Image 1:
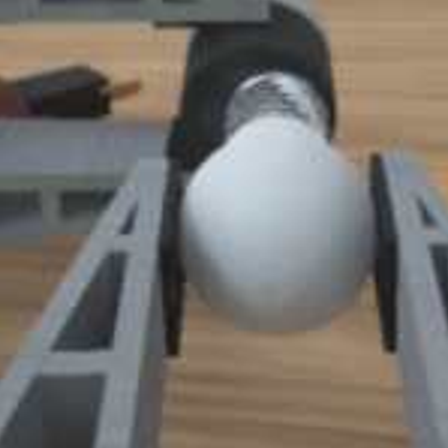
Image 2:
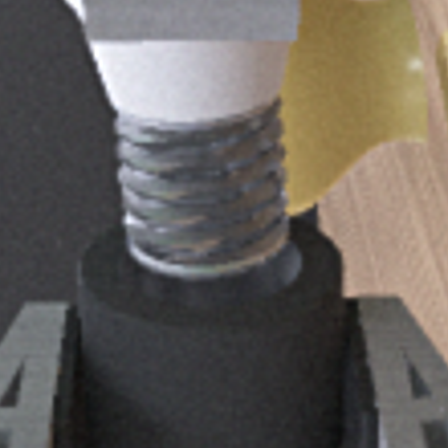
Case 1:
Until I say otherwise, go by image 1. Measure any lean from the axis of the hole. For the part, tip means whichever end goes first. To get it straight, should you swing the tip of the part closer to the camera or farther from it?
closer

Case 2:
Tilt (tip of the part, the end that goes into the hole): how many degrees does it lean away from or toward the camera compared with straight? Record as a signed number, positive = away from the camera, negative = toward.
3°

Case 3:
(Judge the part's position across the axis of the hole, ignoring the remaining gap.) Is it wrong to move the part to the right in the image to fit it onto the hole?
Yes

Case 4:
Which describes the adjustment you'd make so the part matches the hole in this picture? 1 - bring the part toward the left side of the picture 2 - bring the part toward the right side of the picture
1
